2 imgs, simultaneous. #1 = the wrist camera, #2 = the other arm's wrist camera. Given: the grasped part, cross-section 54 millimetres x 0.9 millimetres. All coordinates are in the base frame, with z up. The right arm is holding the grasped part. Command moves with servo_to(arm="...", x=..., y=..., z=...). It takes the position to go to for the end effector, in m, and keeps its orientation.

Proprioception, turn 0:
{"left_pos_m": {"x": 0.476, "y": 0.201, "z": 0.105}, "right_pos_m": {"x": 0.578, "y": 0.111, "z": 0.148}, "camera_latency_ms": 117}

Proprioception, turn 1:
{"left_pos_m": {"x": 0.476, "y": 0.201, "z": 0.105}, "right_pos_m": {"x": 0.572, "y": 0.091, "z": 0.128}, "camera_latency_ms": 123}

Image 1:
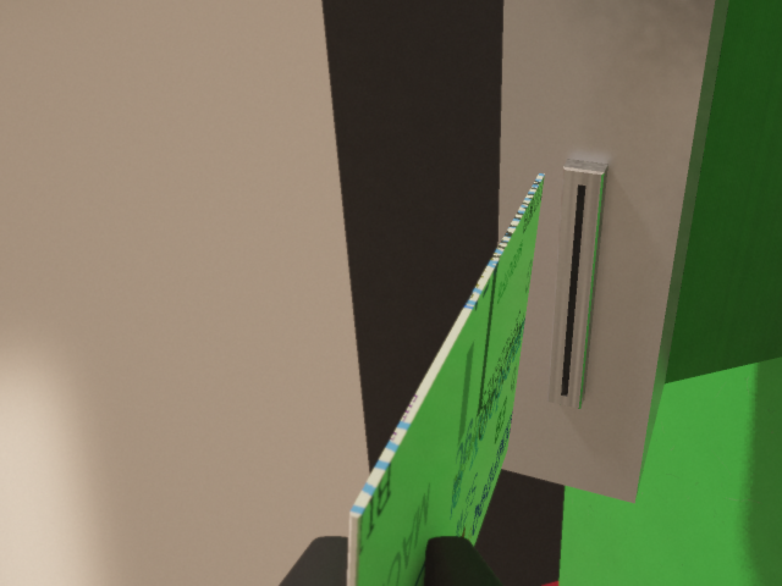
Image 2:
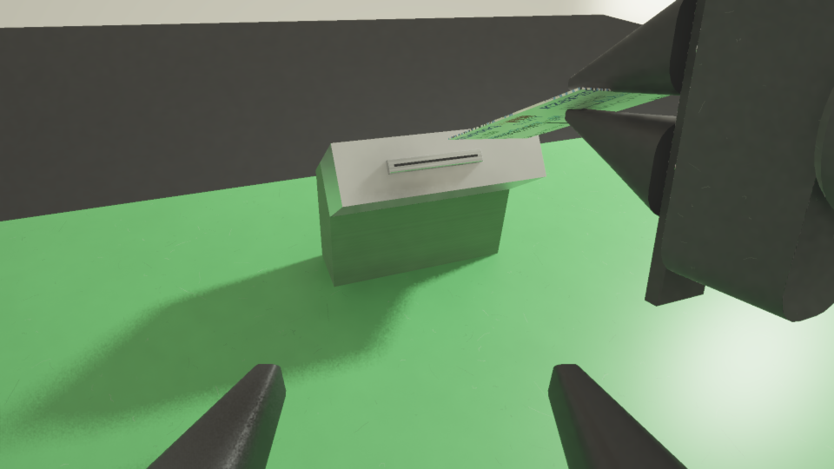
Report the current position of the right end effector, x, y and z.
{"x": 0.572, "y": 0.091, "z": 0.128}
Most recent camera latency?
123 ms
